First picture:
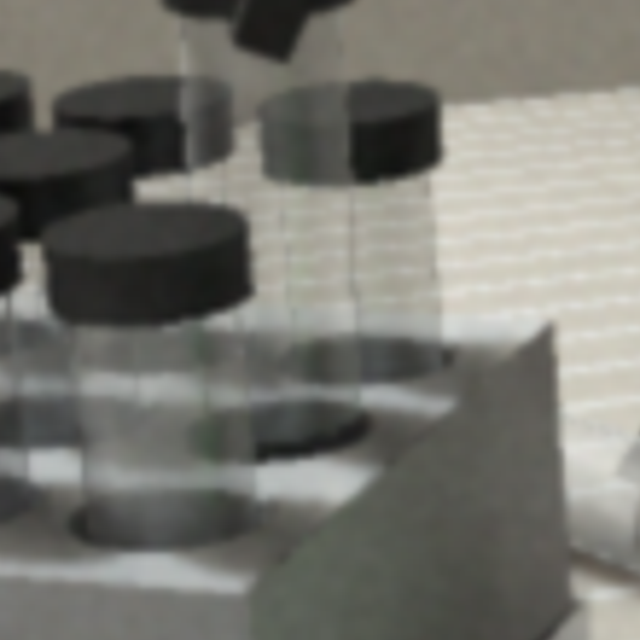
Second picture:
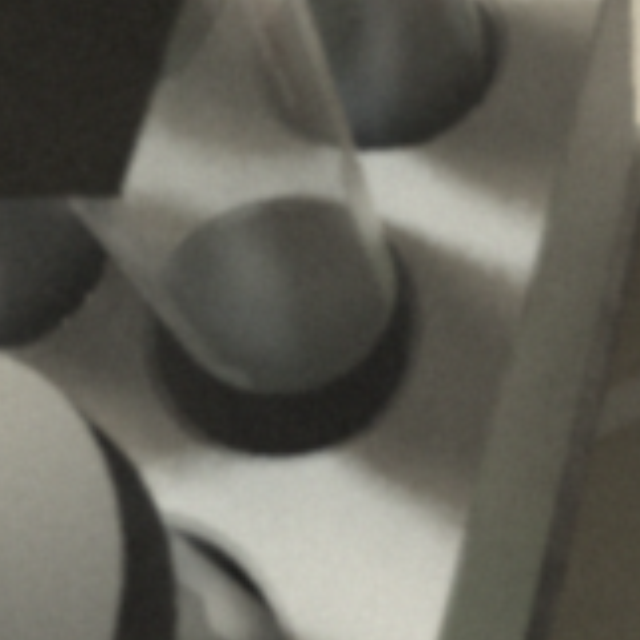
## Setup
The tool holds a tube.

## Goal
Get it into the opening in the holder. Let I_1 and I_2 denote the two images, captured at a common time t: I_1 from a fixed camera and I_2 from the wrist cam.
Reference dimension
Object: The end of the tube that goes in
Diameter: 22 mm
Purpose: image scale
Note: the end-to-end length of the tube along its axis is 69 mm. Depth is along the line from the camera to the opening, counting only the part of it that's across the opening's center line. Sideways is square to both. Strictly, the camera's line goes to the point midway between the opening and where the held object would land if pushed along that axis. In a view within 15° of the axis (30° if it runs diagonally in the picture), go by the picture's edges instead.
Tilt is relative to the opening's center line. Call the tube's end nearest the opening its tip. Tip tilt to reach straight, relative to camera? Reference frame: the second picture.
2° toward the camera.
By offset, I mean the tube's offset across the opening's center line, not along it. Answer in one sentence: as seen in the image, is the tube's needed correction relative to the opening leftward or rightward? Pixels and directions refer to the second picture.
Its needed correction is leftward.
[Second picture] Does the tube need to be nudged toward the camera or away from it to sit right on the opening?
Toward it
